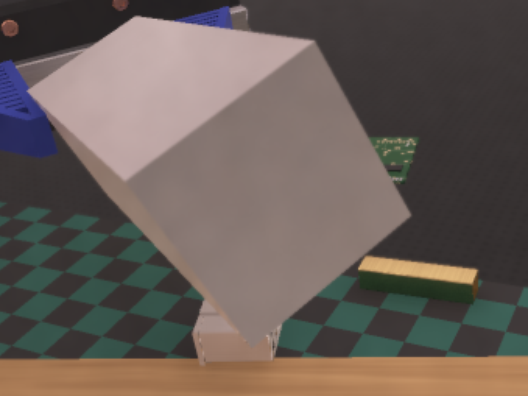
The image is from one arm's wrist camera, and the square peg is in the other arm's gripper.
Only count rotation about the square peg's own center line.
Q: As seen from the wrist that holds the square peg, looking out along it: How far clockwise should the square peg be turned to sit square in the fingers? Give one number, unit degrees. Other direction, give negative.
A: -20
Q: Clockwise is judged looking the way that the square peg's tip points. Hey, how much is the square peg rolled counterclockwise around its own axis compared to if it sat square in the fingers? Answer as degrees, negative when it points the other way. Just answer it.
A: -20
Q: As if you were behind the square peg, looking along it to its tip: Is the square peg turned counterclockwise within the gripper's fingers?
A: No
